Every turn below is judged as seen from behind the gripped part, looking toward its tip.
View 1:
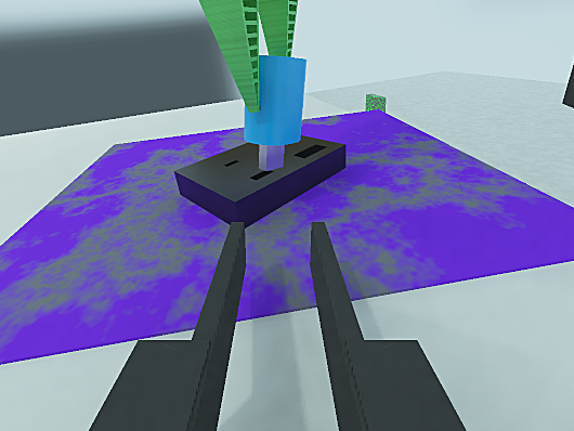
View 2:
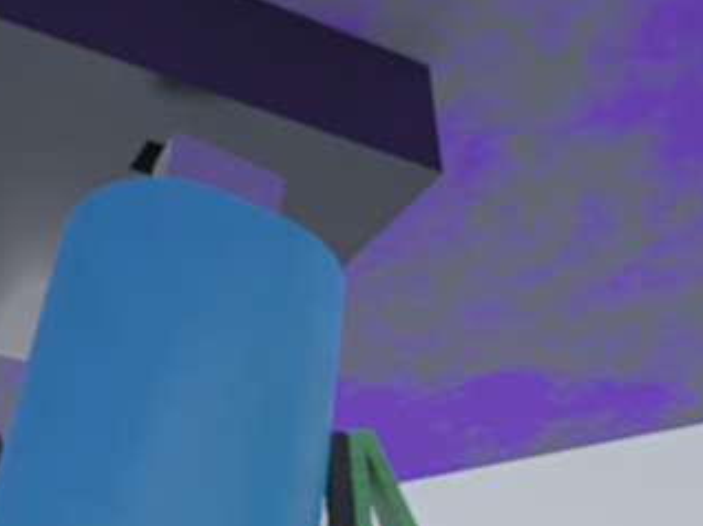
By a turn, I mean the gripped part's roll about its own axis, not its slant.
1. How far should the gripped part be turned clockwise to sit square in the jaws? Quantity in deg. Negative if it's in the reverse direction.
-22
